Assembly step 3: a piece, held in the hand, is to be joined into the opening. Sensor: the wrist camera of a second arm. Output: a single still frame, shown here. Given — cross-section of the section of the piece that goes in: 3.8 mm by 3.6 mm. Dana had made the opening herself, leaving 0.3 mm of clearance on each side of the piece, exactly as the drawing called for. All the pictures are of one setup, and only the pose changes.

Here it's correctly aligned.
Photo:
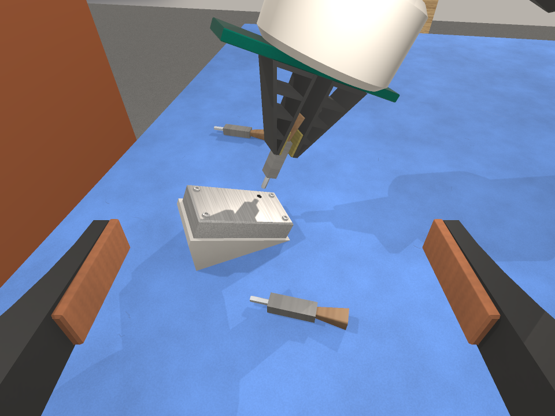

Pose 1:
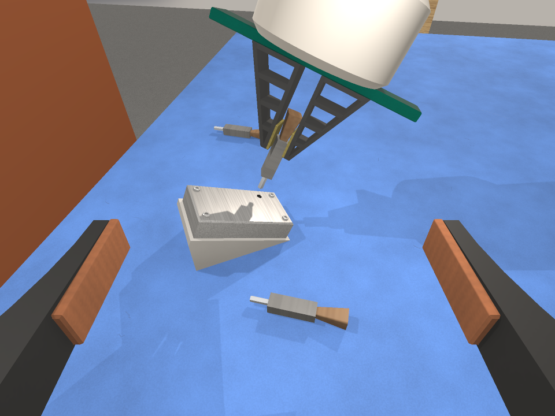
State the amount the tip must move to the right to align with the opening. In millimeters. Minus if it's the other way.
2.2
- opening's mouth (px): [259, 196]

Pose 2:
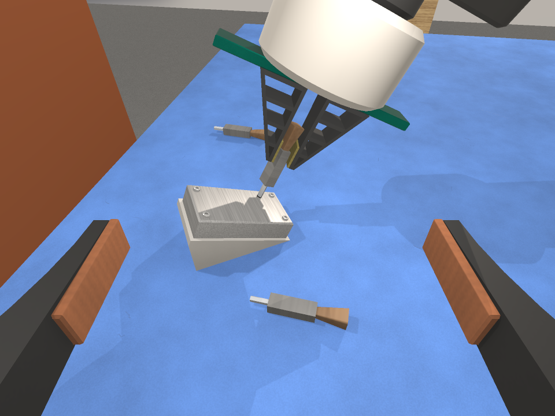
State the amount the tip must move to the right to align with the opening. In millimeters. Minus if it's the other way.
-0.2
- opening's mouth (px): [259, 196]
